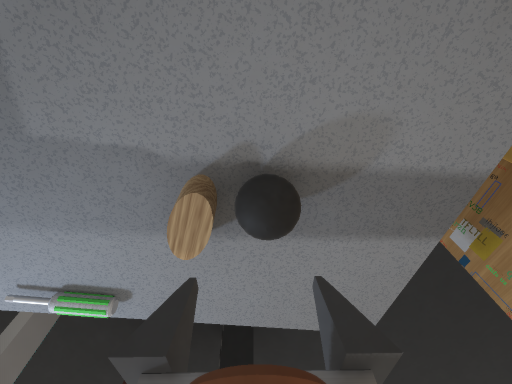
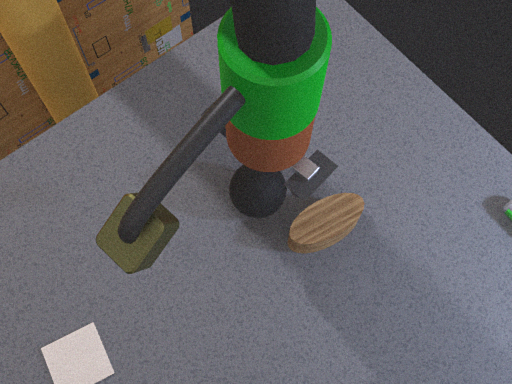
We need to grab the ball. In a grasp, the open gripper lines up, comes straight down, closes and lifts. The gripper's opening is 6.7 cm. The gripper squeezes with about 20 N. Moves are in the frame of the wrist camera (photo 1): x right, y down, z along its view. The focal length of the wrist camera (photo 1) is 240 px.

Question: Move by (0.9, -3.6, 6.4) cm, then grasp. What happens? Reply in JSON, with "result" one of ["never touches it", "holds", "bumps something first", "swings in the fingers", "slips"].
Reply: {"result": "holds"}
